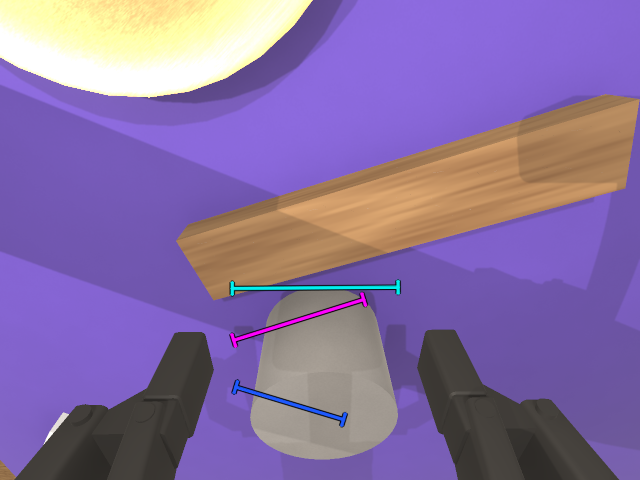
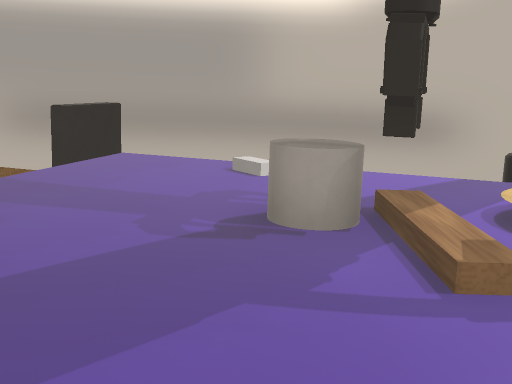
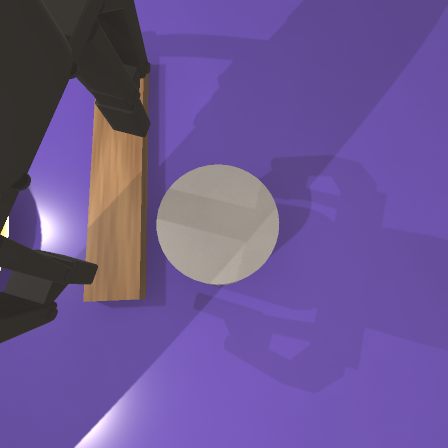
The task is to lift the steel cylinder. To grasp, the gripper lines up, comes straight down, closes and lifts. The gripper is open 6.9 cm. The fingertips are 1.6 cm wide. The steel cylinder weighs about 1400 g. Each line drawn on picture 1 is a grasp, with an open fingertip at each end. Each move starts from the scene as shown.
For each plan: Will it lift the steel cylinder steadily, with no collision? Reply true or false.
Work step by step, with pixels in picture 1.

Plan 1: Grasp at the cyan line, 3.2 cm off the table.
Open fingertips: (232, 288) and (398, 287)
Way in: clear.
Between the pads: nothing. They close 1.7 cm to the side of it.
Answer: false

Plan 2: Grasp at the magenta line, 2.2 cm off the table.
Open fingertips: (233, 340) and (363, 299)
Way in: clear.
The fingers overlap it by 3.2 cm from their tips.
They meet a corner or a slope.
That's too steep for friction to hold.
Answer: false
